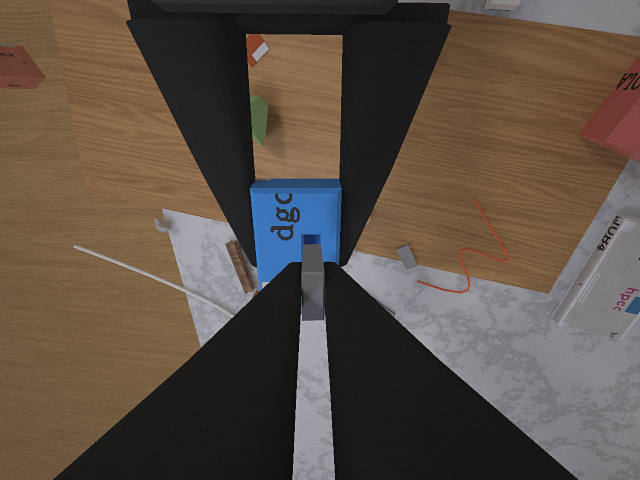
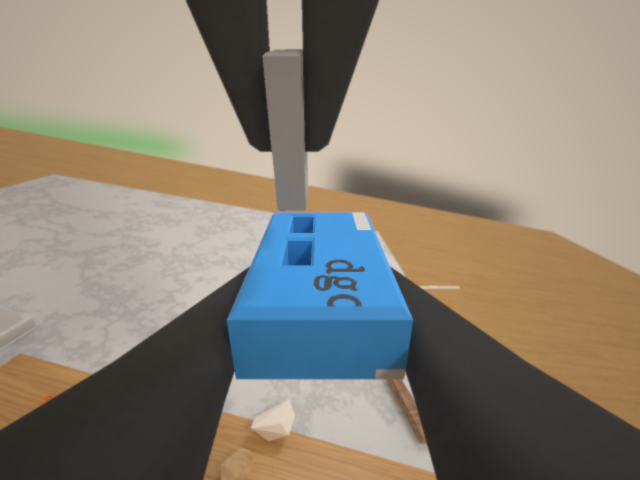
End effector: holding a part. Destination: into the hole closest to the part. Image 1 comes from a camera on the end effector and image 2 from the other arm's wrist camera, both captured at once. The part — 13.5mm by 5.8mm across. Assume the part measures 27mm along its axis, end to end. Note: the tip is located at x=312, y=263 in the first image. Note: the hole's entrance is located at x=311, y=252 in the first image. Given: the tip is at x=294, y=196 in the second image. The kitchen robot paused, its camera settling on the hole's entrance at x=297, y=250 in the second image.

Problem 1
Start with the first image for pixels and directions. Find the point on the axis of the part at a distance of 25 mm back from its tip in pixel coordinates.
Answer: x=313, y=293
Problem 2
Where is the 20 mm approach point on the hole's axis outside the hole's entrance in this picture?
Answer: x=311, y=279
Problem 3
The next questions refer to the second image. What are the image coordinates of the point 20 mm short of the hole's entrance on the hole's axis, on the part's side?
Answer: x=295, y=169
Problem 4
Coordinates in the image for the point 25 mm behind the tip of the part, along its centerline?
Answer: x=286, y=66
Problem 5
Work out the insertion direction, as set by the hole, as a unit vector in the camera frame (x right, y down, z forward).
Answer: [0.00, 0.91, 0.40]
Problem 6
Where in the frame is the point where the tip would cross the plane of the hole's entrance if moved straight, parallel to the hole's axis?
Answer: x=296, y=255
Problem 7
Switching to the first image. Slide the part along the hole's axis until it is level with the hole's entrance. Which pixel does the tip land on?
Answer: x=312, y=244
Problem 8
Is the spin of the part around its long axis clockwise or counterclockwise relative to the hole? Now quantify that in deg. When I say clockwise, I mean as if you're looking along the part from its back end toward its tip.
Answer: 0°
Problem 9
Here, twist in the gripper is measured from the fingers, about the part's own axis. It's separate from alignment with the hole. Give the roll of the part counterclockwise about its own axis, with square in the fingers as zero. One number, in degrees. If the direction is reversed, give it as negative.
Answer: 0
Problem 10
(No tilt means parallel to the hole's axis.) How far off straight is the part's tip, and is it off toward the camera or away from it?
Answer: 10°, away from the camera
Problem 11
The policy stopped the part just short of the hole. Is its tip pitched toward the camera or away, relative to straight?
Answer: Its tip is pitched away from the camera.
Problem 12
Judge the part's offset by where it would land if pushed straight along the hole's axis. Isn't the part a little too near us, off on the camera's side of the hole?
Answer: Yes
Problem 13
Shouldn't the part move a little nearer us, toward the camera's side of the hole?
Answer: No
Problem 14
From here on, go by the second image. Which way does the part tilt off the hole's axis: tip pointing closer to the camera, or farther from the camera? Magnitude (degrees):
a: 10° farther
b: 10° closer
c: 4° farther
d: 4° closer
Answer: a
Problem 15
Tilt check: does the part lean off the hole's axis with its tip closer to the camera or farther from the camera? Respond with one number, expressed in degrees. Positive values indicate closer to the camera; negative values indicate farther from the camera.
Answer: -10
